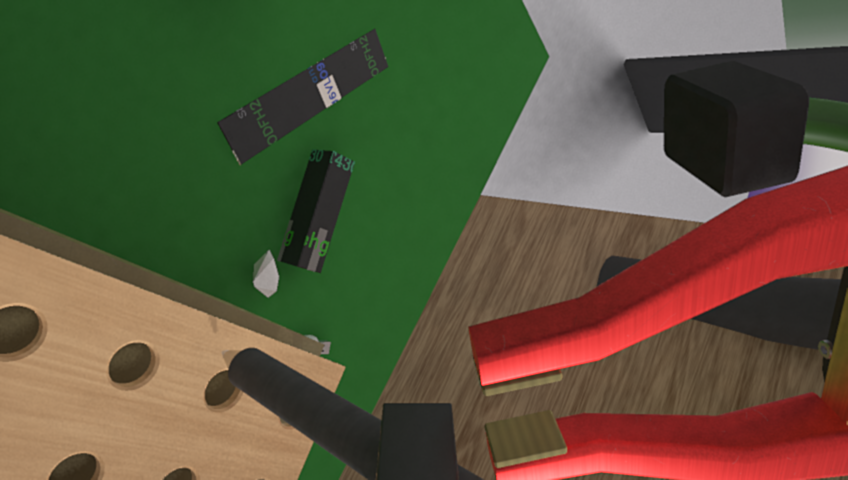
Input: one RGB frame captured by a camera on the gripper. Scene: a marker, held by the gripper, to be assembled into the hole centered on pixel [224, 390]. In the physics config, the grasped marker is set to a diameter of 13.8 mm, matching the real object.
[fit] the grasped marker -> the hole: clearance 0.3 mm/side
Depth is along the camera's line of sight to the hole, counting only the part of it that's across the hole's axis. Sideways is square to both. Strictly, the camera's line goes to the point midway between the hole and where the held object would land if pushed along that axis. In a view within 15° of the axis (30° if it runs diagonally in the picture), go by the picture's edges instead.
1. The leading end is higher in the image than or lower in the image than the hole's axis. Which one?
Higher
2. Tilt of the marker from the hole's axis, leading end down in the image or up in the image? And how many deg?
2° up
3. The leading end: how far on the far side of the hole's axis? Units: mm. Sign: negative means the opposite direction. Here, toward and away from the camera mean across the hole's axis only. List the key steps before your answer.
Leading end at (223, 352), hole at (224, 390)
Gap along the axis ≈ 3.2 mm
Pushed straight in, it lands at (218, 349)
Its miss has a component of 27.8 px toward the camera
Scale that way ≈ 2.28 px/mm
Offset = 27.8 / 2.28 = 12.2 mm
=> -12.2
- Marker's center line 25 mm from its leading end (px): (260, 375)
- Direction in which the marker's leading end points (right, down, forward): [-0.71, -0.16, 0.69]
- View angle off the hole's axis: 37°
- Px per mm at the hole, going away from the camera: 2.2
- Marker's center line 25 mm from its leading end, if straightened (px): (262, 373)
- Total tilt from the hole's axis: 2°
